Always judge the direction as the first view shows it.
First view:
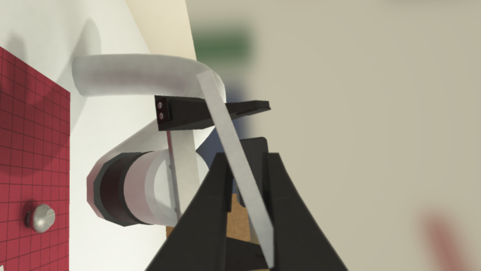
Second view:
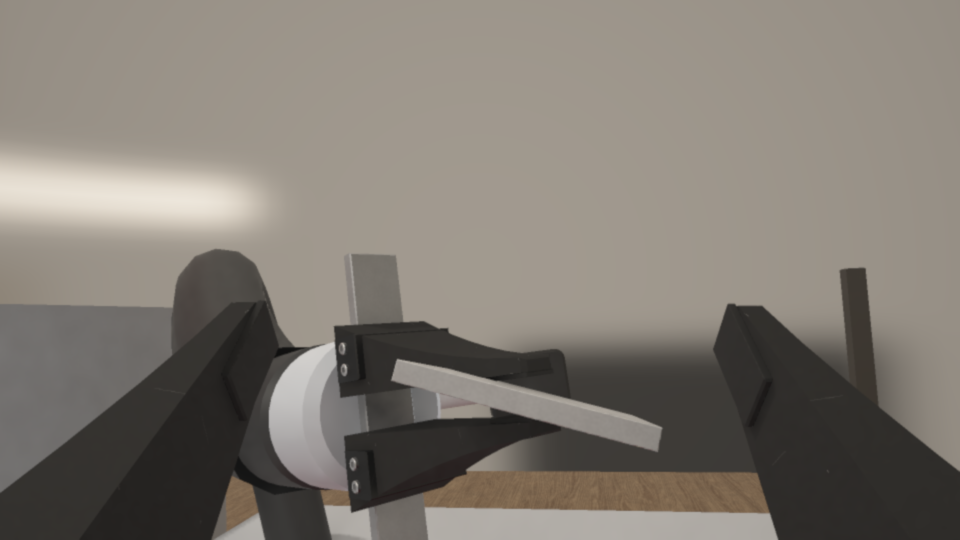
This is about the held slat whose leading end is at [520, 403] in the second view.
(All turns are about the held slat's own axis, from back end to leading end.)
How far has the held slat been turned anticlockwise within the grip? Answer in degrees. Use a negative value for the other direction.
22
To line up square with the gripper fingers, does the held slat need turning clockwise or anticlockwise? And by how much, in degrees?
Clockwise, 22 deg
